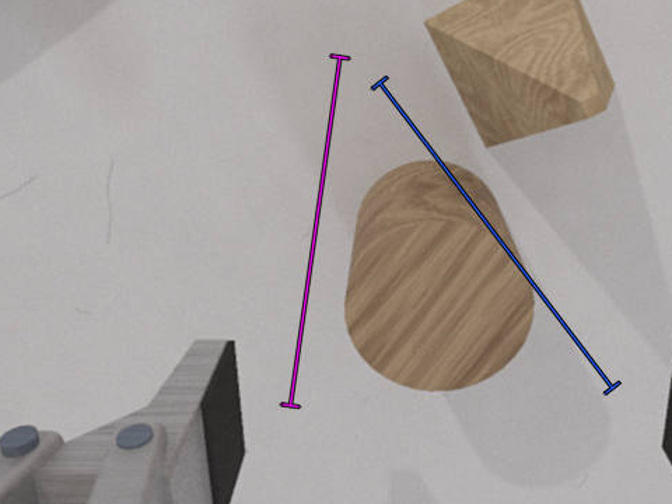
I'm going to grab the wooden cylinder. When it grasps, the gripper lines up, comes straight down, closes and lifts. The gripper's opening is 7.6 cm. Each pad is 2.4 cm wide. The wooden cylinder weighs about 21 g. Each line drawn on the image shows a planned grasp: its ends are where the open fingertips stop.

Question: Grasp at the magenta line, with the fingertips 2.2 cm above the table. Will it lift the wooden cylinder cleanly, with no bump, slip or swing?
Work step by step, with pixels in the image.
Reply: Open fingertips: (290, 405) and (340, 57)
Way in: clear.
The fingers overlap it by 1.6 cm from their tips.
They only catch its edge, so the first finger pushes it aside.
Answer: No.
